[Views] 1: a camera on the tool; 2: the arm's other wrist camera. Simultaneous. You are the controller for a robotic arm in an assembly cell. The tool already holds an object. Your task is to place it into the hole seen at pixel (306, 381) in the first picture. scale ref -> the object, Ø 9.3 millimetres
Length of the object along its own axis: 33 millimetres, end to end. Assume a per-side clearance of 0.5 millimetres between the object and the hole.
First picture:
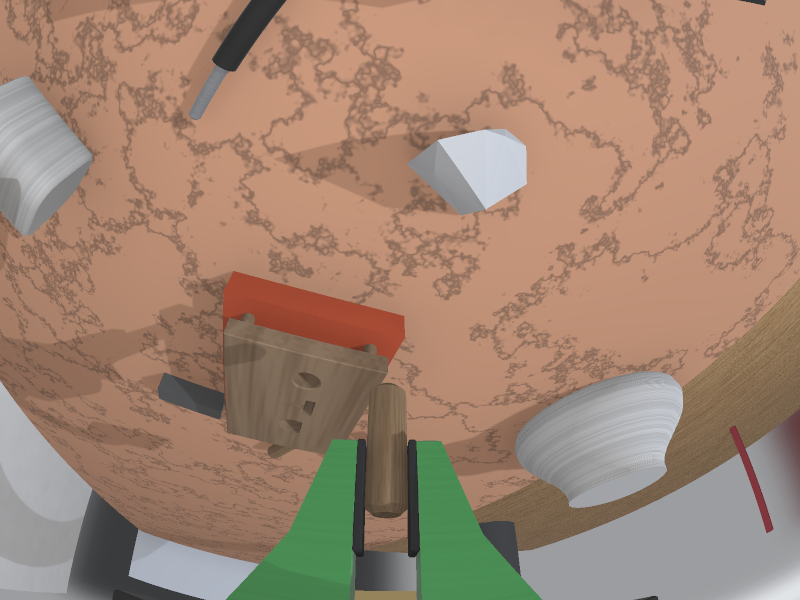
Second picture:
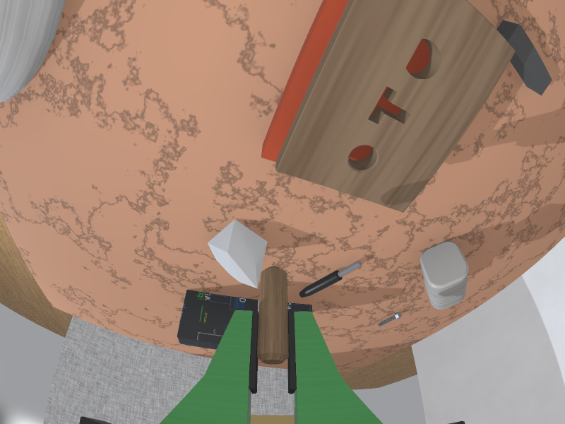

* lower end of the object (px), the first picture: (387, 389)
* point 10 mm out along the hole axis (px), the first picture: (301, 404)
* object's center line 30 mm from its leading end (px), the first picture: (386, 504)
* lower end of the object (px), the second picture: (273, 271)
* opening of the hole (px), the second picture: (363, 158)
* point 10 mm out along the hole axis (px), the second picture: (371, 175)
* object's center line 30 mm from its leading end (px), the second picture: (272, 354)
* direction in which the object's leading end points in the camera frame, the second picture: [-0.01, -0.68, 0.73]
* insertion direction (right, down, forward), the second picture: [-0.01, -0.68, 0.73]
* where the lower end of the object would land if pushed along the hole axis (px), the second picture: (274, 223)
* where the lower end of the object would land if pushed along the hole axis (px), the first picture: (388, 322)
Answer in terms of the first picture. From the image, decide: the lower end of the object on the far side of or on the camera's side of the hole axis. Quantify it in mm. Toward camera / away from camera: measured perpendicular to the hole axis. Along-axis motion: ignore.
camera's side, 36.7 mm
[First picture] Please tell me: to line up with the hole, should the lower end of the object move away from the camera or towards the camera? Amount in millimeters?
away, 36.7 mm
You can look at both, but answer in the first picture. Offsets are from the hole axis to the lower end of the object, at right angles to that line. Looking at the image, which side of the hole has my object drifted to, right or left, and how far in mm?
Right, 24.6 mm
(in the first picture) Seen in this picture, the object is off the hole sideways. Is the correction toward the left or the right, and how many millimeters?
Toward the left, 24.6 mm
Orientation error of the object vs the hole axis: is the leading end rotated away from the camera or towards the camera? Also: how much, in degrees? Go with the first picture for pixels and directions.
0°
